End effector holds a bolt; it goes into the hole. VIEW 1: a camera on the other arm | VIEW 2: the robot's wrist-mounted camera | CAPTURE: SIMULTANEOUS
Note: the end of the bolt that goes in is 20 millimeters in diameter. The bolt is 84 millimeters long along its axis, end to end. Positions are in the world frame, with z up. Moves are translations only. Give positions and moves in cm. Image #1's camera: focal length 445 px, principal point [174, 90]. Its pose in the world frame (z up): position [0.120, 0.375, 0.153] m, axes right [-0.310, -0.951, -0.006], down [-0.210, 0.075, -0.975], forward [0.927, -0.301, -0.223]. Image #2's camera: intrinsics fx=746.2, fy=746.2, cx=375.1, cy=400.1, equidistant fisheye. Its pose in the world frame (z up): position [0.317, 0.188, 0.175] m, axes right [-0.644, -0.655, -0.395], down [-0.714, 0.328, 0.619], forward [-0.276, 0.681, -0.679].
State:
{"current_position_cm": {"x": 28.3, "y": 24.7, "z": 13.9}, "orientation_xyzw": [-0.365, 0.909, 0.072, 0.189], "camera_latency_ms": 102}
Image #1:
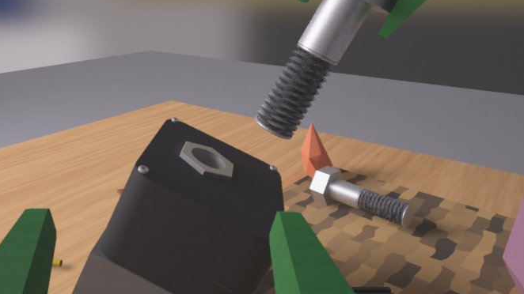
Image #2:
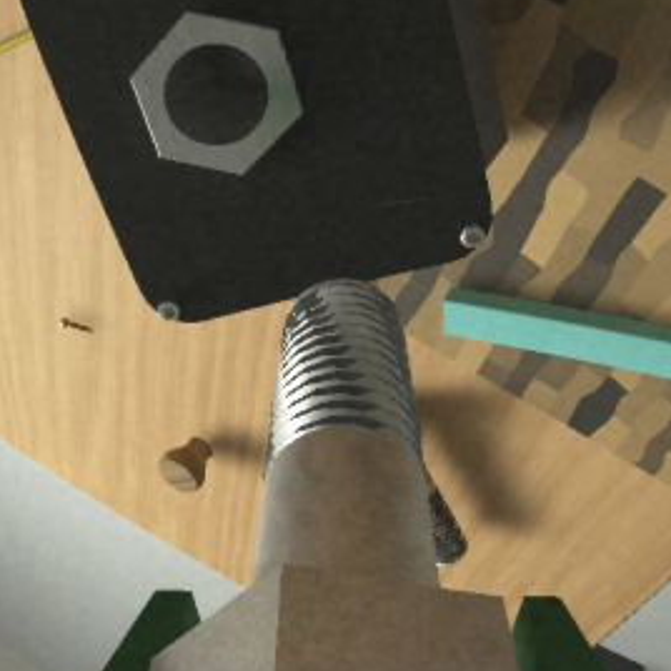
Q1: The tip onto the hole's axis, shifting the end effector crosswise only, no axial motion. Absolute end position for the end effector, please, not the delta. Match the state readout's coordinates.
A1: {"x": 32.2, "y": 24.4, "z": 14.6}
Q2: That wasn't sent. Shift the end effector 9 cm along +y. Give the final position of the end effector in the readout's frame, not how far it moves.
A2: {"x": 28.3, "y": 33.7, "z": 13.9}
